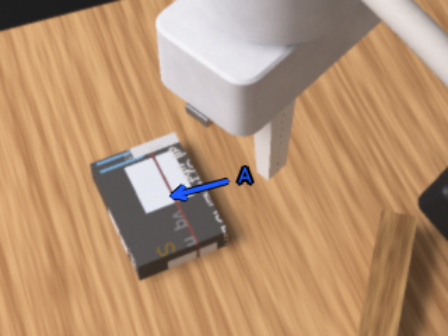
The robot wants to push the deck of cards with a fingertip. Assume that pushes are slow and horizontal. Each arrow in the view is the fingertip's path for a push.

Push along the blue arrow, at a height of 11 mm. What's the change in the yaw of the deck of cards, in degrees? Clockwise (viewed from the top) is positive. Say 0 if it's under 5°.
0
